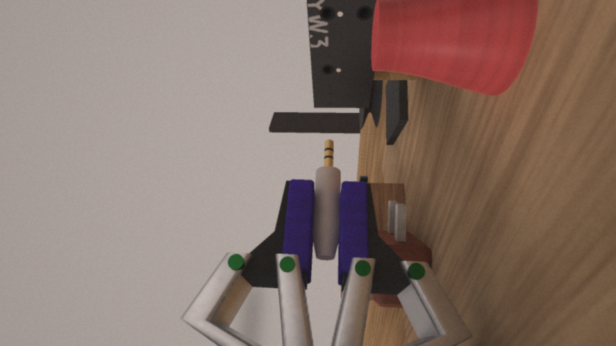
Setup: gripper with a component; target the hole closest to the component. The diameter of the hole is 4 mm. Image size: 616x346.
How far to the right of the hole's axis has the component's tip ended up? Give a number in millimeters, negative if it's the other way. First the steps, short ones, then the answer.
Tip at (329, 141), hole at (327, 69)
Gap along the axis ≈ 39.0 mm
Pushed straight in, it lands at (331, 69)
Its miss has a component of 3.9 px right
Scale that way ≈ 2.23 px/mm
Offset = 3.9 / 2.23 = 1.7 mm
=> +1.7
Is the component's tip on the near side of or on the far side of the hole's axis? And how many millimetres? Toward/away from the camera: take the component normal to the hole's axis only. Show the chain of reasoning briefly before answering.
Tip at (329, 141), hole at (327, 69)
Gap along the axis ≈ 39.0 mm
Pushed straight in, it lands at (331, 69)
Its miss has a component of 0.3 px to the near side
Scale that way ≈ 1.7 px/mm
Offset = 0.3 / 1.7 = 0.2 mm
=> Near side, 0.2 mm
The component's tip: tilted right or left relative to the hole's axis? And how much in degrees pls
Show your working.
Tip at (329, 141)
30 mm back along its center line: (326, 212)
If it were straight, that would be at (326, 212)
The difference has a component of 0.1 px right
At about 2.89 px/mm, that's 0.1 / 2.89 = 0.0 mm
Its tail end leans asin(0.0 / 30) = 0° that way
=> 0 degrees
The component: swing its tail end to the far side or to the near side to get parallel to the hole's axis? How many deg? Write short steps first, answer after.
If it were straight, the component would be seen about 55° from end-on
It's seen about 55° from end-on
Its tail end leans 55 - 55 = 0°
=> 0 degrees
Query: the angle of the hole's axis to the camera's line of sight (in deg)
43 degrees
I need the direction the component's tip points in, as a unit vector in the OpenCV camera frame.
[0.06, -0.87, 0.48]
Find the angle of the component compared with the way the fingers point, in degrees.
0 degrees
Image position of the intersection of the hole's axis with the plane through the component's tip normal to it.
(324, 141)
